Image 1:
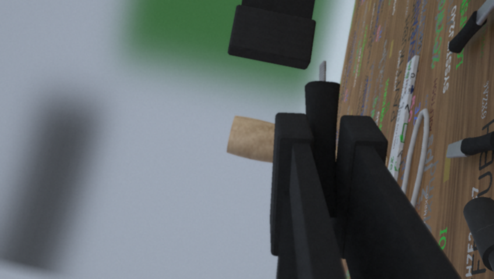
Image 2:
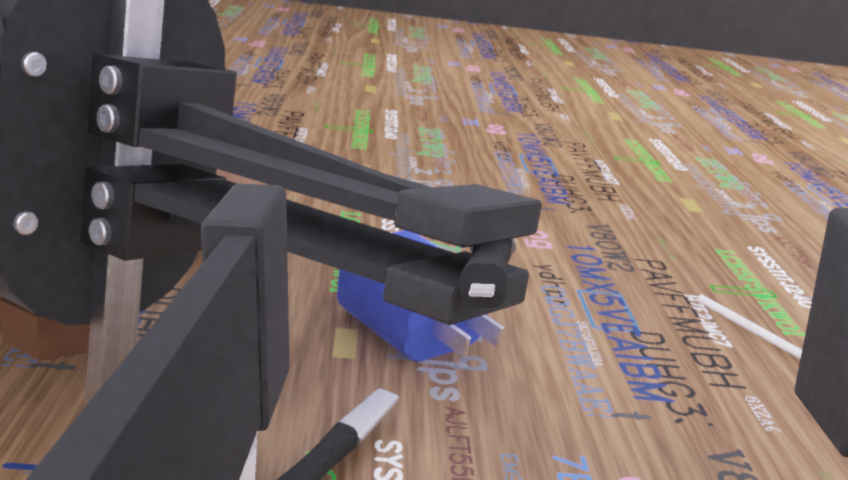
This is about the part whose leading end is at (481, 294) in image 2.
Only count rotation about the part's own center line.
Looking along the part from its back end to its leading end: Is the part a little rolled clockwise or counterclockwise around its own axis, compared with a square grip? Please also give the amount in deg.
clockwise, 9°

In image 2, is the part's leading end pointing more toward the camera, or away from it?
toward

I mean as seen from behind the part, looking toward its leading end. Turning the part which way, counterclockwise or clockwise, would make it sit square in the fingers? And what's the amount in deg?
counterclockwise, 9°

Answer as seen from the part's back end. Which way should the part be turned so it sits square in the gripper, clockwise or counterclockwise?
counterclockwise

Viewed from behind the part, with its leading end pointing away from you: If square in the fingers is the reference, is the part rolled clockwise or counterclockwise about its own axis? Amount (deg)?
clockwise, 9°
